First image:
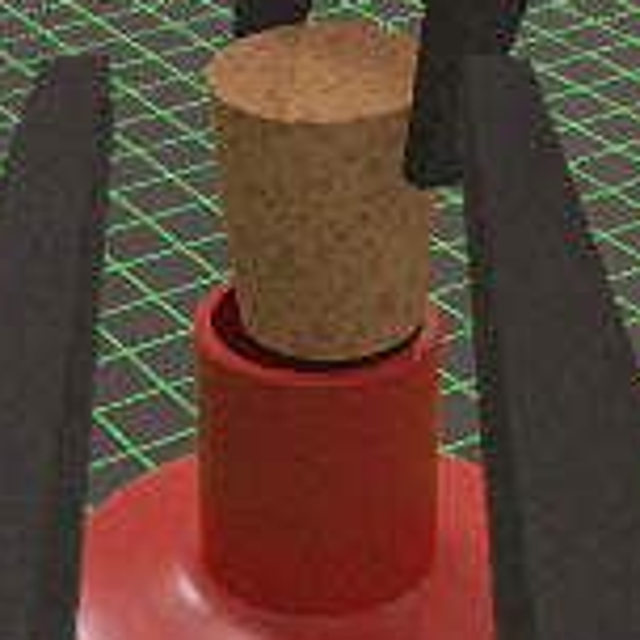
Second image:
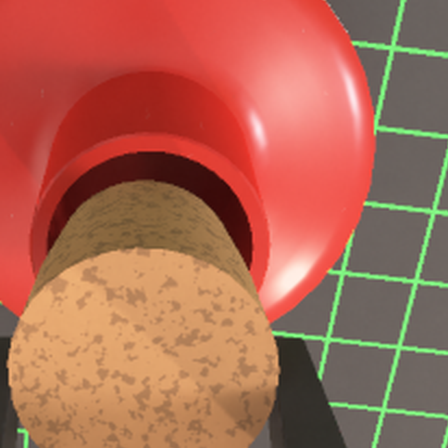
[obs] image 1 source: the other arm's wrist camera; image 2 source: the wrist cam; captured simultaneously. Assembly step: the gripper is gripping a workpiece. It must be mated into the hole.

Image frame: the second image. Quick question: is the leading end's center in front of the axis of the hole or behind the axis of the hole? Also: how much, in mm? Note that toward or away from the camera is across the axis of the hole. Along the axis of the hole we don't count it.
2.1 mm behind

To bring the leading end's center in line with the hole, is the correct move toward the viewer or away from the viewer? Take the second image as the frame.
toward

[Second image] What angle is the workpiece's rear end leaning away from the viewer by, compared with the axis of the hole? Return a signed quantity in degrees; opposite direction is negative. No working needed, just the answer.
-2

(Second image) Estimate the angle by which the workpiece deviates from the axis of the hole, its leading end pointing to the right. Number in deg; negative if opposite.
0
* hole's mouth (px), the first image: (317, 317)
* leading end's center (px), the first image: (332, 310)
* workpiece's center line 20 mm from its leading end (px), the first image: (327, 181)
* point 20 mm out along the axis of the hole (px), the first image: (316, 186)
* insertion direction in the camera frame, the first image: [0.01, 0.91, 0.41]
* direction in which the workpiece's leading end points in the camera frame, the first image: [0.04, 0.90, 0.43]
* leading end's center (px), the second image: (144, 266)
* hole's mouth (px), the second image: (149, 251)
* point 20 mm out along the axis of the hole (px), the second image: (149, 308)
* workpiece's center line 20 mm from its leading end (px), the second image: (143, 320)
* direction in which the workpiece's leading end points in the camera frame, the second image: [0.00, -0.42, 0.91]
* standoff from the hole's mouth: 0.6 mm
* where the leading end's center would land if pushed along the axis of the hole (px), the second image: (144, 264)
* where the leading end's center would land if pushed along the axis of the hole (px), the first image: (332, 314)

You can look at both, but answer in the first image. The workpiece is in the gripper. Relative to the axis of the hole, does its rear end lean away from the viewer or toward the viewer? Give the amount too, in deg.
1° toward
